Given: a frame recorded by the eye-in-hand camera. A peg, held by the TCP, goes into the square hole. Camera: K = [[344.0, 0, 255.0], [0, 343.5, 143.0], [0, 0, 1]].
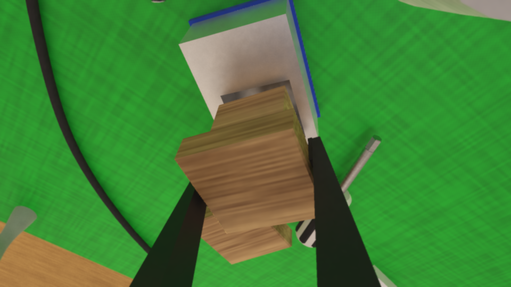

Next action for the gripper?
Roll the peg 4 degrees clockwise, as seen from its tail end. Then guide it straight in.

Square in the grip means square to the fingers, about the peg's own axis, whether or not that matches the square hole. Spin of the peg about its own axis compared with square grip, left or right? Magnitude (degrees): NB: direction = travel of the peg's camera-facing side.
2 degrees right

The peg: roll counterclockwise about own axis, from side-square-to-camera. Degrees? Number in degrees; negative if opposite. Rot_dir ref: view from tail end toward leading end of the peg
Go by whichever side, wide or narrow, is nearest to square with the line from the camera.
+28

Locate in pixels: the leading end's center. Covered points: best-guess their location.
(263, 123)

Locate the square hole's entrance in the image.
(264, 117)

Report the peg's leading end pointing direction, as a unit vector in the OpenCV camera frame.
[0.10, -0.62, 0.77]

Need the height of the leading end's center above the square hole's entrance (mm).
5.5

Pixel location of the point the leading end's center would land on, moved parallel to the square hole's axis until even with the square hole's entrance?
(264, 117)

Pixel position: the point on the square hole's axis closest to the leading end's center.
(263, 122)

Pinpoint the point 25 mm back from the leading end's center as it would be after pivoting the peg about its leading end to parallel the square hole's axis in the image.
(259, 151)
